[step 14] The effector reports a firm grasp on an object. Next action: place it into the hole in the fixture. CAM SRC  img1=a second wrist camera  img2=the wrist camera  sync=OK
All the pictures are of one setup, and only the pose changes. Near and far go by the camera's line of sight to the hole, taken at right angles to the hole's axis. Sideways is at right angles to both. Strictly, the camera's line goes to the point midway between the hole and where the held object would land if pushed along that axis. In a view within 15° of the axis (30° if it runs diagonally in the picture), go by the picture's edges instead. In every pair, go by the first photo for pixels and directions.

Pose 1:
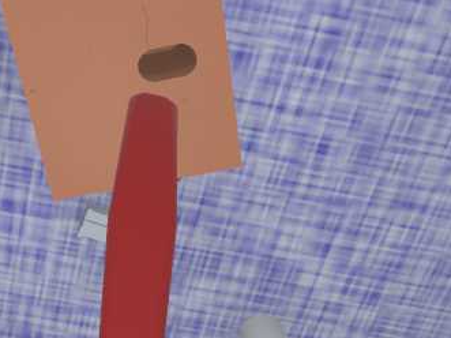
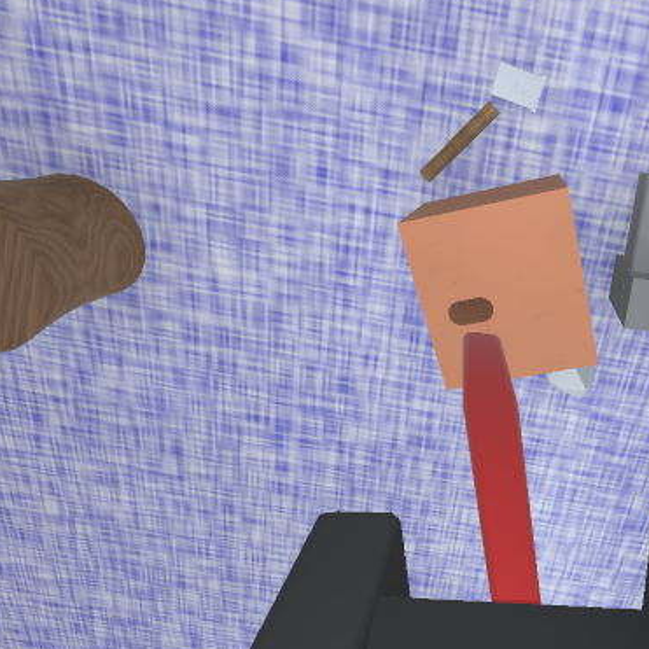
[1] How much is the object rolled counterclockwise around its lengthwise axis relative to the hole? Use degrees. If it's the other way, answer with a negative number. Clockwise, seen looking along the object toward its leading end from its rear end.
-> -22

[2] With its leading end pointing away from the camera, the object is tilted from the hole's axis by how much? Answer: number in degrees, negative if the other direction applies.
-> -5

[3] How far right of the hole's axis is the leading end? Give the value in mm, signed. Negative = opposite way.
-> -7.1
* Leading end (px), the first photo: (153, 99)
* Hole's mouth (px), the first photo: (167, 63)
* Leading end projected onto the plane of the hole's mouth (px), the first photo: (144, 71)

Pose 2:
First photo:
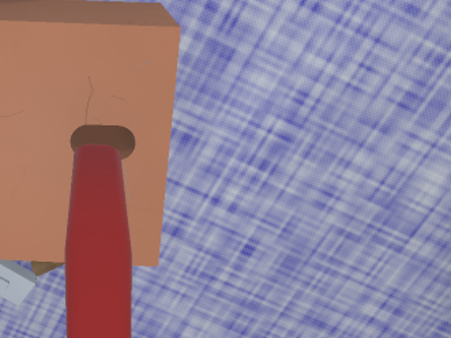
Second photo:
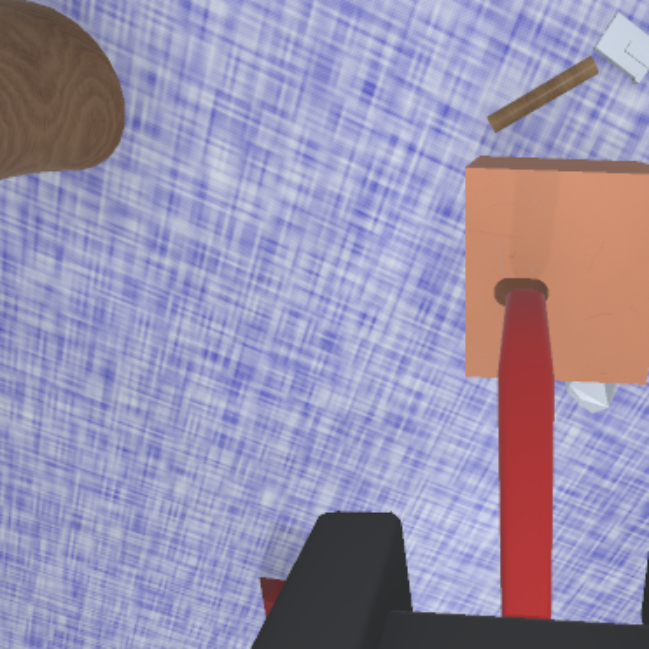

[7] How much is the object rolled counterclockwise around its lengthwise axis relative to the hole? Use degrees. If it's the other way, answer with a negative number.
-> 0

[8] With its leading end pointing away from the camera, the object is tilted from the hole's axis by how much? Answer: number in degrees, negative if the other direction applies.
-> 0

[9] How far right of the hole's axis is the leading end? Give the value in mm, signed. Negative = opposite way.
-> -1.5

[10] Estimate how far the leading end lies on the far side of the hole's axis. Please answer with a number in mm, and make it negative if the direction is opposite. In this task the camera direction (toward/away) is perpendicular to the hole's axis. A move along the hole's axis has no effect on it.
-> 0.8
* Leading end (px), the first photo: (97, 149)
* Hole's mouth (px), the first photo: (102, 142)
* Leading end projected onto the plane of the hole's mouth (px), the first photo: (97, 145)
